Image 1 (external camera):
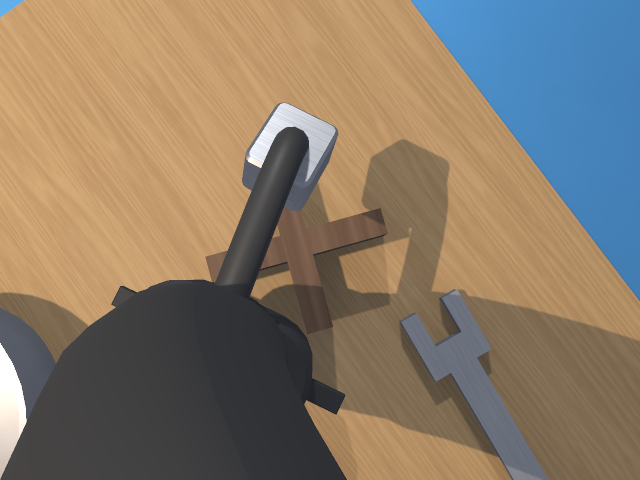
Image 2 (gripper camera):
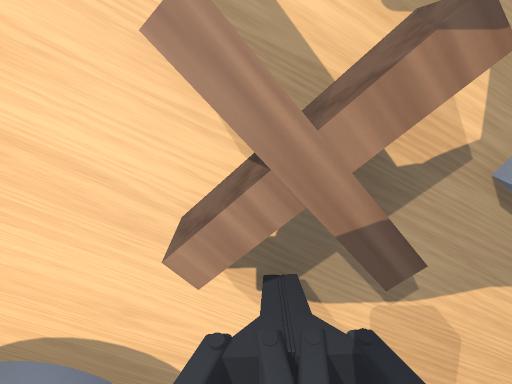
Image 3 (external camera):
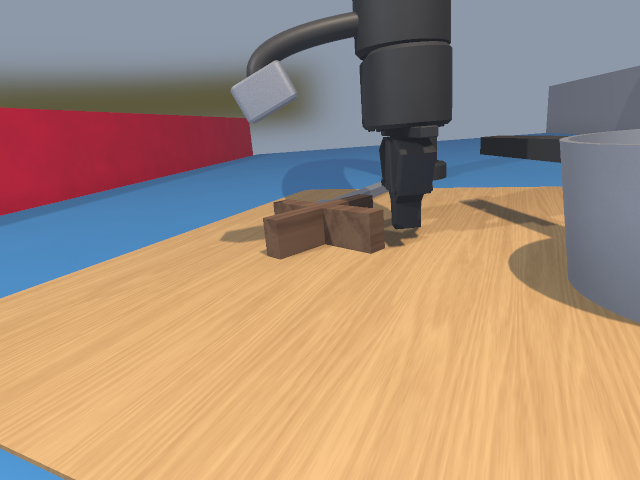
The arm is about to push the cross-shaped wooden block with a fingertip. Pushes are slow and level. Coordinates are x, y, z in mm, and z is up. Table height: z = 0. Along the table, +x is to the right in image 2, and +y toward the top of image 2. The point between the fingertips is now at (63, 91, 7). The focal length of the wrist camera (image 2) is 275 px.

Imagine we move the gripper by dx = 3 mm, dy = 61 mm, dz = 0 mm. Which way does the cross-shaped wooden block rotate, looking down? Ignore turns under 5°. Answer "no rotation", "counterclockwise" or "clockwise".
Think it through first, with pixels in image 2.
The push goes from (279, 291) to (296, 141).
In image 2, it goes mostly up.
The center of mass is at (302, 155). Projected to the push's height, it's at (299, 149).
The push's line passes through the center of mass.
Pushing up, through the center of mass, slides it with almost no turn.
Answer: no rotation
